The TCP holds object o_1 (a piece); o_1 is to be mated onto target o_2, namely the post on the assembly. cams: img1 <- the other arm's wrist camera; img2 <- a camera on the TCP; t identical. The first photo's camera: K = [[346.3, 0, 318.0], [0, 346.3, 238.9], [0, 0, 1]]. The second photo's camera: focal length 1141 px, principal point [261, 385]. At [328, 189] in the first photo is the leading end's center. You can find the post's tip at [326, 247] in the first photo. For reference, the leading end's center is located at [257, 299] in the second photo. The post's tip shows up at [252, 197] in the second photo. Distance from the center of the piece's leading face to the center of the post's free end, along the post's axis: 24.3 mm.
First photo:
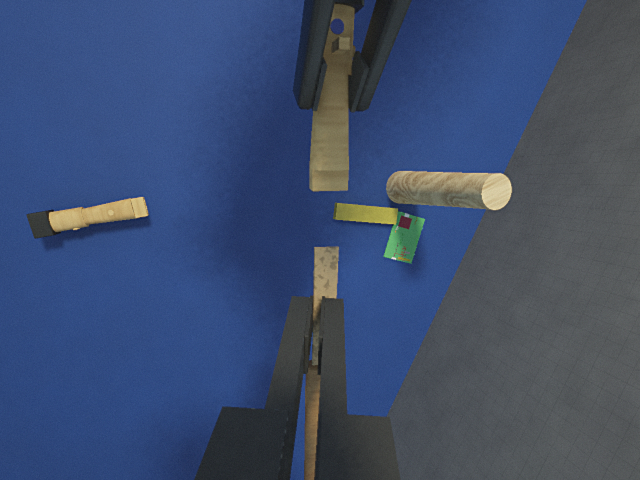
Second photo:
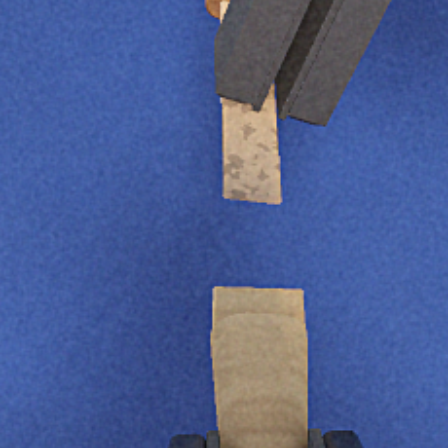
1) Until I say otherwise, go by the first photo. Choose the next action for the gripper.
Twist the piece 5.0° clockwise, as seen from its back end. Then push it straight on.
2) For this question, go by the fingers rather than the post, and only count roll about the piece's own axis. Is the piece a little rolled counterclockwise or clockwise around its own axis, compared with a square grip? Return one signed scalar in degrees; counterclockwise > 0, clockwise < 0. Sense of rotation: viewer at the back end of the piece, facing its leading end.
-4.5
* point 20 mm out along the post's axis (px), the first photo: [328, 200]
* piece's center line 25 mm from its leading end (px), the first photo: [330, 123]
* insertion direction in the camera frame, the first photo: [-0.02, 0.95, 0.32]
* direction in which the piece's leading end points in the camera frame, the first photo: [-0.02, 0.95, 0.32]
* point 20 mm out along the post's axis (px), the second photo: [256, 279]
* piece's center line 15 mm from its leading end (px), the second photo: [260, 370]
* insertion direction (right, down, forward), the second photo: [-0.03, -0.78, 0.62]
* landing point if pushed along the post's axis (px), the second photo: [252, 197]
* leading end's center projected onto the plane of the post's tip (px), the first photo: [326, 247]
